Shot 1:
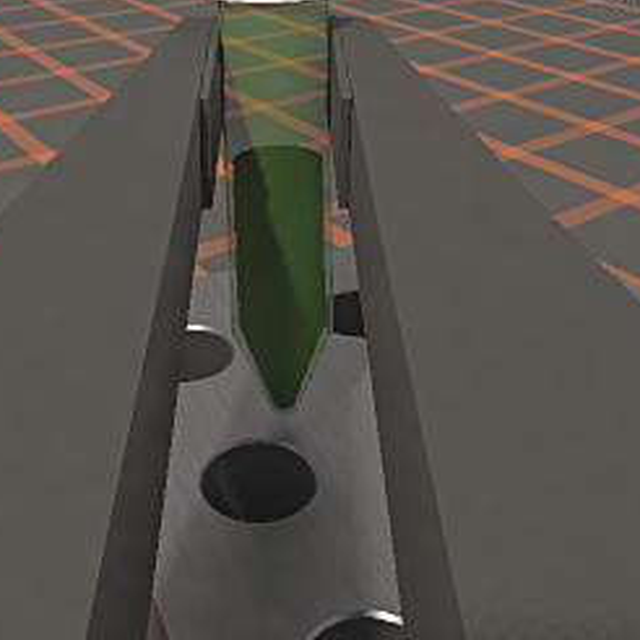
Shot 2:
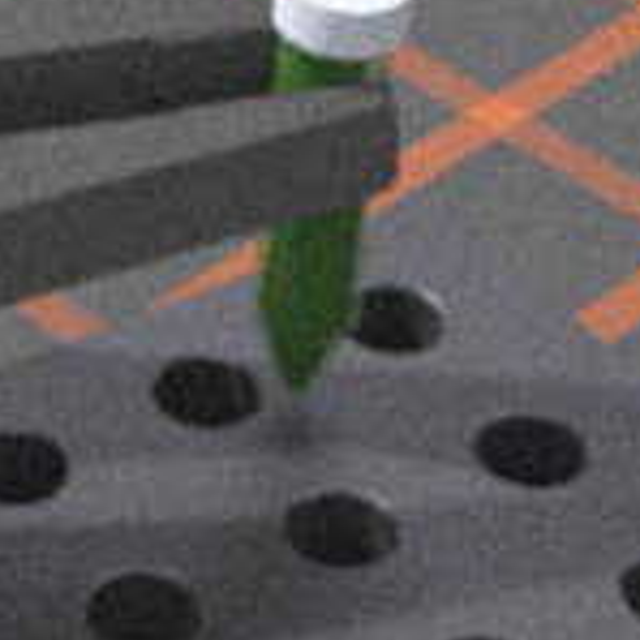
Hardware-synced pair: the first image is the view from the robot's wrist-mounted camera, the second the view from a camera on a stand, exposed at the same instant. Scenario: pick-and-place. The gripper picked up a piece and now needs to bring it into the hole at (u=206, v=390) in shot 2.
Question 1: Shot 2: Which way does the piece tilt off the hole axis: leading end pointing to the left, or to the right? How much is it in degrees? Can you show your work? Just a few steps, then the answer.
Leading end at [294, 388]
50 mm back along its center line: [332, 87]
If it were straight, that would be at [316, 94]
The difference has a component of 14.8 px to the right
At about 7.71 px/mm, that's 14.8 / 7.71 = 1.9 mm
Its rear end leans asin(1.9 / 50) = 2° that way, so its leading end points to the left
So: left, 2°
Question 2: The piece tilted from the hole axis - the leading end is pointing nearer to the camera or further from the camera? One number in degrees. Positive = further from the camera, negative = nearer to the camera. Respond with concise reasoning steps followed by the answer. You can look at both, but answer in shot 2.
If it were straight, the piece would be seen about 50° from end-on
It's seen about 52° from end-on
Its rear end leans 52 - 50 = 2° further from the camera, so its leading end points nearer to the camera
So: -2
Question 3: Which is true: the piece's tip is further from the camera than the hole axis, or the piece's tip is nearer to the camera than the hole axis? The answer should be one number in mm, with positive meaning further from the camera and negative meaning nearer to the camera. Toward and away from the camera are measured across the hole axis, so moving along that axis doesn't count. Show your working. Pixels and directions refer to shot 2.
Shot 2: leading end at [294, 388], hole at [206, 390]
Shot 1: leading end at [284, 408], hole at [258, 477]
Let g be the gap along the axis, d the offset away from shot 2's camera, and s the offset to the right in shot 2
s ≈ 11.9 mm
In shot 2 it looks 1.4 mm out along the axis: 0.76 g + 0.65 d - 0.01 s = 1.4
In shot 1 it looks 3.7 mm across the axis (right is positive): -0.96 d + 0.27 s = 3.7
Solving: g = 2.4 mm, d = -0.5 mm
So: -0.5
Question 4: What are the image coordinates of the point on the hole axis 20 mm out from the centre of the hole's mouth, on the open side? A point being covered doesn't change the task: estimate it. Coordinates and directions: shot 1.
[258, 344]
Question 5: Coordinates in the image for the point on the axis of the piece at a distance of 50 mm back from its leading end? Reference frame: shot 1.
[275, 70]
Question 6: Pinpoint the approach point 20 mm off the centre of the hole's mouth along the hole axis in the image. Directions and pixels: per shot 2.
[213, 276]
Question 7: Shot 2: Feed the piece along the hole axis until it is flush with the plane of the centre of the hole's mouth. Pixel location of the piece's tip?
[293, 401]
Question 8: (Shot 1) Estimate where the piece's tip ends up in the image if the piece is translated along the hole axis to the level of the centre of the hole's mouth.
[284, 422]
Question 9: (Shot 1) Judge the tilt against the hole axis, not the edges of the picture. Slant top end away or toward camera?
toward
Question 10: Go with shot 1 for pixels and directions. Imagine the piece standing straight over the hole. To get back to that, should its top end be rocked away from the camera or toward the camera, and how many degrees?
Toward the camera, 3 degrees.
